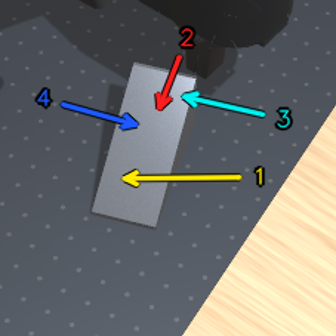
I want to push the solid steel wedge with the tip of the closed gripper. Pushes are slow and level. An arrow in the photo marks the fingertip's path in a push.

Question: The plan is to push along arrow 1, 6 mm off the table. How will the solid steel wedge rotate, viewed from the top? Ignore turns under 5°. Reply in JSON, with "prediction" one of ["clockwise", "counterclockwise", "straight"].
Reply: {"prediction": "clockwise"}

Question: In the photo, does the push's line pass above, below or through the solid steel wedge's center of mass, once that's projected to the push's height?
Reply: Below it

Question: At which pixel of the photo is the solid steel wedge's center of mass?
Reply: (150, 136)

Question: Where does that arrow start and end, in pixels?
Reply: From (239, 177) to (124, 178)
